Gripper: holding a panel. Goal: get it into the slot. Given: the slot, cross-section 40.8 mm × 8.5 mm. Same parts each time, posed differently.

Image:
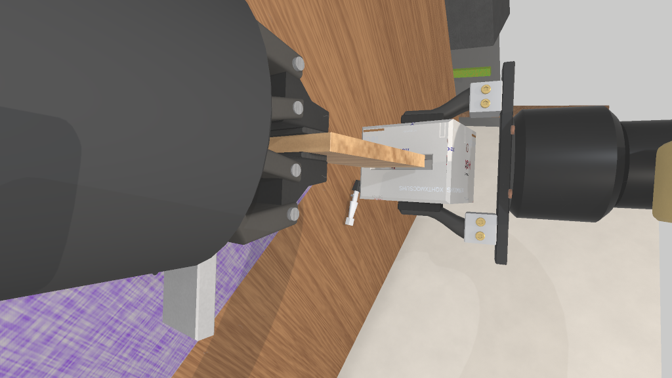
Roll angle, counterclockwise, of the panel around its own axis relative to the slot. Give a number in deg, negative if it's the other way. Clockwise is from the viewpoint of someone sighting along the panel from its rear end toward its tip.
0
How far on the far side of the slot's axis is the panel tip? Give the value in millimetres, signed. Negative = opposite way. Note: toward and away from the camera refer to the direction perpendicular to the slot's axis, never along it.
-1
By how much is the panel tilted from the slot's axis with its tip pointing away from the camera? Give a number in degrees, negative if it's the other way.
0
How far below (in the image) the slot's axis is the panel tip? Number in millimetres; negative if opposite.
0
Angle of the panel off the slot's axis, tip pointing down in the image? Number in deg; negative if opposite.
0

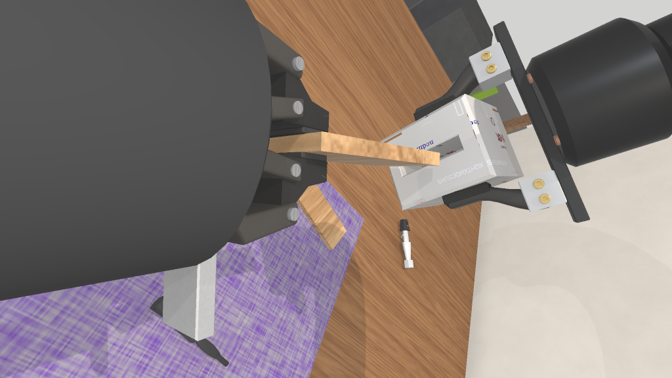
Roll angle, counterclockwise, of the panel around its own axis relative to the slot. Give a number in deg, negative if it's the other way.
-21
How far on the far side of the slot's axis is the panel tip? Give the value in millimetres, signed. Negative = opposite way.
6
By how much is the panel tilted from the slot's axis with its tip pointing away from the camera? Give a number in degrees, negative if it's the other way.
-1
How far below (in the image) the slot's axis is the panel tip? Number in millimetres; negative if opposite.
3
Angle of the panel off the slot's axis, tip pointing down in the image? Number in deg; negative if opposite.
2

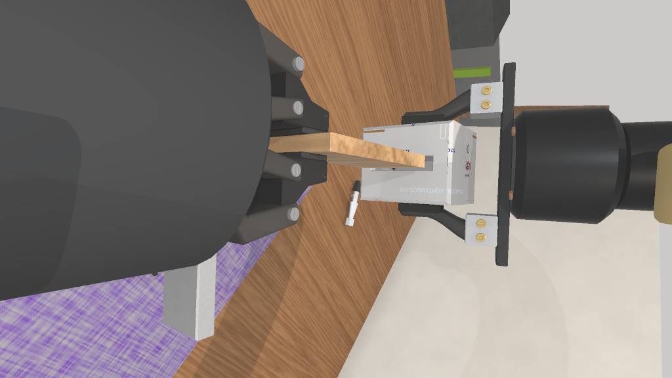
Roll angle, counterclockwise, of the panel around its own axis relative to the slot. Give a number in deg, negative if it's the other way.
0
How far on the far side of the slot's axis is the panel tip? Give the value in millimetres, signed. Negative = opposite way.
0
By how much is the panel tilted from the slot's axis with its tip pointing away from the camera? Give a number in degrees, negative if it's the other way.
0
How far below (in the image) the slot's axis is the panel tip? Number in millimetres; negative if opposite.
0
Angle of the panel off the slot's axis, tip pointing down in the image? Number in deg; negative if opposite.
0

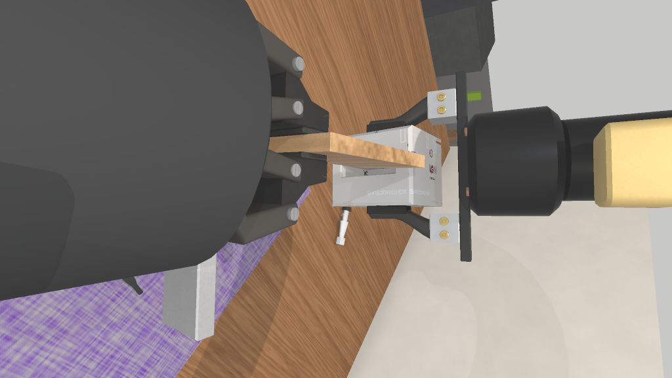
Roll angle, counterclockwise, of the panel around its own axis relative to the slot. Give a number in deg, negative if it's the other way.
-4
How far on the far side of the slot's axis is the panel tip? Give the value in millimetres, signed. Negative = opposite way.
-21
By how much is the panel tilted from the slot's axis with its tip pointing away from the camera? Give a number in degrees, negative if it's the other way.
1
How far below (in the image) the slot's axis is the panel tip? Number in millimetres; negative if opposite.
-8
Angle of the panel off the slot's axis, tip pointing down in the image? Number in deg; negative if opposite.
-2

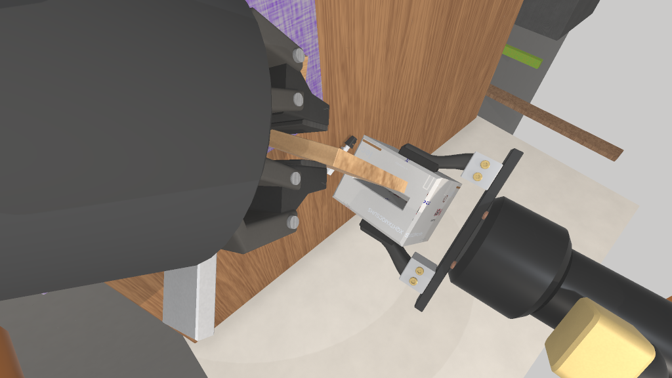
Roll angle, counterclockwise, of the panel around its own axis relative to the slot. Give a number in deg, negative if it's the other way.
13
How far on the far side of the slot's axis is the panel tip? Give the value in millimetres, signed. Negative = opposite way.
-2
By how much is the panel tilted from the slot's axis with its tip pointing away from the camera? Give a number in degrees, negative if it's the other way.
4
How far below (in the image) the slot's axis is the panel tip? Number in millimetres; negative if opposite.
-5
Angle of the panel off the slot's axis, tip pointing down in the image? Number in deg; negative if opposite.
4

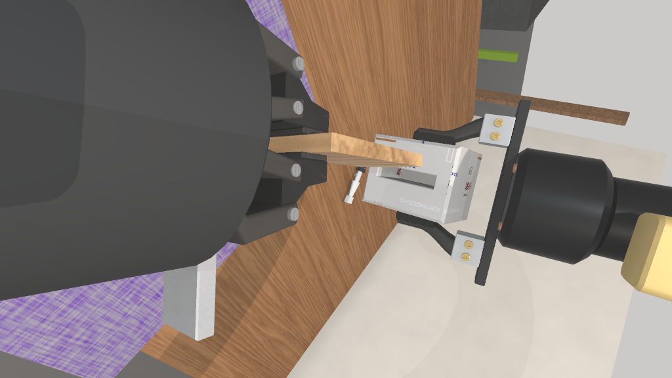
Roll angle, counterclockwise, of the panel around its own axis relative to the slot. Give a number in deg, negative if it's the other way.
11
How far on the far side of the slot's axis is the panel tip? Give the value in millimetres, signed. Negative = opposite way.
0
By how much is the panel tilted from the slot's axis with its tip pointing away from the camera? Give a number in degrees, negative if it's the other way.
1
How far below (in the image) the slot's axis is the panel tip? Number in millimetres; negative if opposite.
-8
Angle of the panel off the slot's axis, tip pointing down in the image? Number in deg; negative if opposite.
0

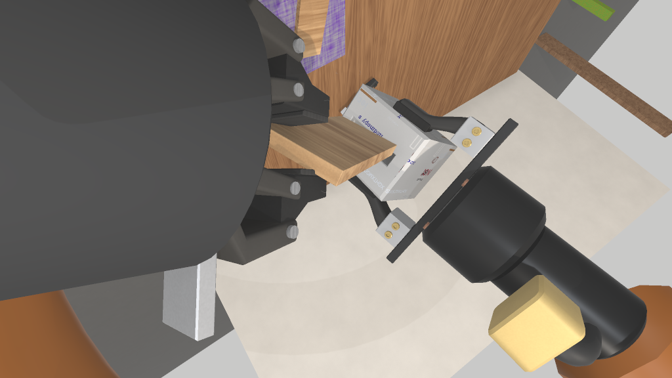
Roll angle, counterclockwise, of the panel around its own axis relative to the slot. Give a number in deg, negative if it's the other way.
9
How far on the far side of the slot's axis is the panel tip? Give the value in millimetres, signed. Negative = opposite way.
-2
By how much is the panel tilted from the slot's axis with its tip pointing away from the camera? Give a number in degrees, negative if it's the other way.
16
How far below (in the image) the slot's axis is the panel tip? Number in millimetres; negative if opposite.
-3
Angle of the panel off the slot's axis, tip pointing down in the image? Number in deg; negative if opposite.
-8

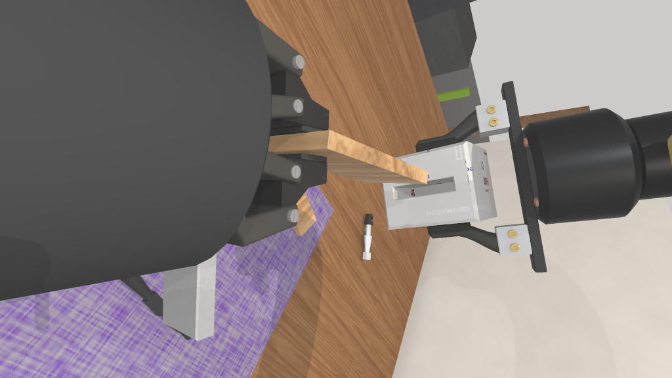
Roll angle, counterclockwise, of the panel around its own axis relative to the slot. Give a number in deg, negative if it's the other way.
-11
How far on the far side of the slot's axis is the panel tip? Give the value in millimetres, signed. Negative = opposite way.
6
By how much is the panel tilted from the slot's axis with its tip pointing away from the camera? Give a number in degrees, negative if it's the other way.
-2
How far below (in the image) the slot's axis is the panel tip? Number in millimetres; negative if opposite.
-6
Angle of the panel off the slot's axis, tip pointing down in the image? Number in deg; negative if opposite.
6
